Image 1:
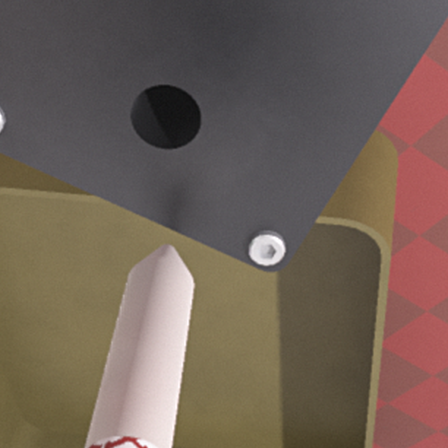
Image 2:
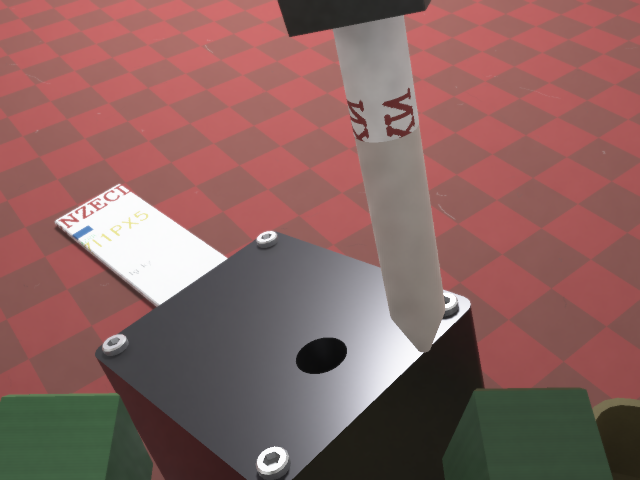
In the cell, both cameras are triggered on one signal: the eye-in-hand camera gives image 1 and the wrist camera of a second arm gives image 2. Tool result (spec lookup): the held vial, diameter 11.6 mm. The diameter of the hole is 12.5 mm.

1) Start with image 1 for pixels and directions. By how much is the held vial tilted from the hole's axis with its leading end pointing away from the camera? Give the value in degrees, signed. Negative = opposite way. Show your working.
If it were straight, the held vial would be seen about 33° from end-on
It's seen about 35° from end-on
Its tail end leans 35 - 33 = 2° away from the camera, so its leading end points towards the camera
So: -2
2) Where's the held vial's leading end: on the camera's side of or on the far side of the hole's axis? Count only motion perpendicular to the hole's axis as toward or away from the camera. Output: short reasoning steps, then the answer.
Image 1: leading end at (167, 250), hole at (166, 117)
Image 2: leading end at (424, 348), hole at (321, 355)
Let g be the gap along the axis, d the offset away from image 1's camera, and s the offset to the right in image 1
s ≈ 6.4 mm
In image 1 it looks 23.6 mm out along the axis: 0.42 g + 0.9 d - 0.04 s = 23.6
In image 2 it looks -5.7 mm out along the axis: 0.77 g - 0.46 d + 0.44 s = -5.7
Solving: g = 3.7 mm, d = 24.8 mm
So: Far side
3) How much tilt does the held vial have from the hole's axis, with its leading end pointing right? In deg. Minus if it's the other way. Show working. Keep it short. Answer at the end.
Leading end at (167, 250)
30 mm back along its center line: (146, 359)
If it were straight, that would be at (142, 353)
The difference has a component of 4.7 px right
At about 6.44 px/mm, that's 4.7 / 6.44 = 0.7 mm
Its tail end leans asin(0.7 / 30) = 1° that way, so its leading end points left
So: -1
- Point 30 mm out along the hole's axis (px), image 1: (139, 200)
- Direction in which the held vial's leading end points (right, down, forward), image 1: [-0.02, -0.50, 0.87]
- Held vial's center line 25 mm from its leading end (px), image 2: (407, 252)
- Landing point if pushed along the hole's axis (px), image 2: (426, 360)
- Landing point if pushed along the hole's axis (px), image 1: (169, 240)
